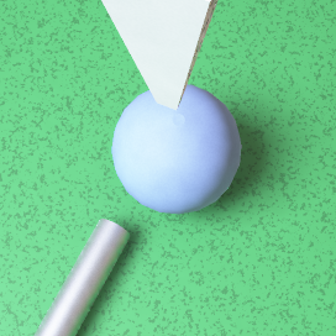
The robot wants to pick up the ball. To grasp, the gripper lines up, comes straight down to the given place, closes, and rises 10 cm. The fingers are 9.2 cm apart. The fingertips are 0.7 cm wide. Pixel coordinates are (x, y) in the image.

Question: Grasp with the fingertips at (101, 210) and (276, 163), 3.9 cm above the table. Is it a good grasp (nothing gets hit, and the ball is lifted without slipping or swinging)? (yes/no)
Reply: no
